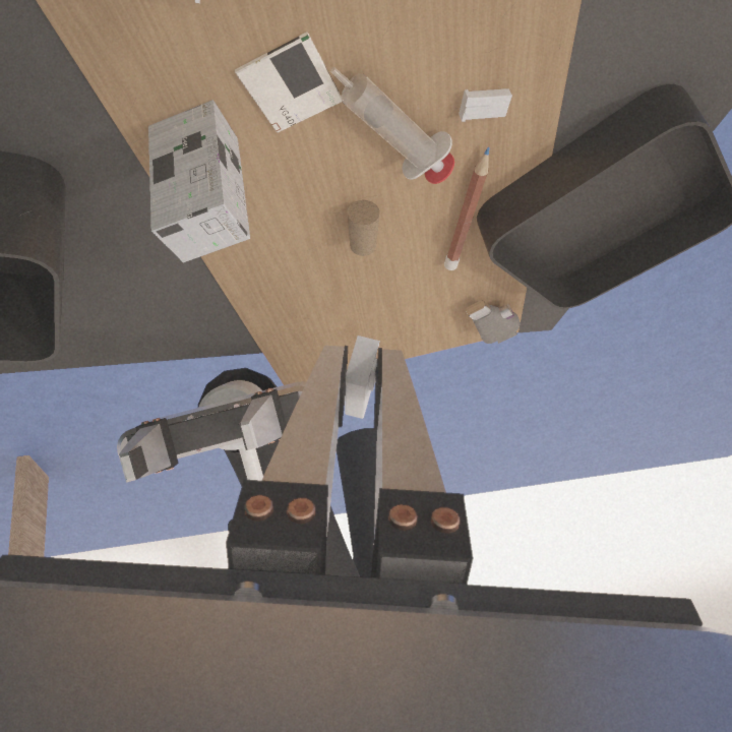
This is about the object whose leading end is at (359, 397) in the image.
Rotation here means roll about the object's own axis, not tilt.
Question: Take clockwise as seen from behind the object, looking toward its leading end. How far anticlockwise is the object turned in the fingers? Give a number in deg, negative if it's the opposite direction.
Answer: -11
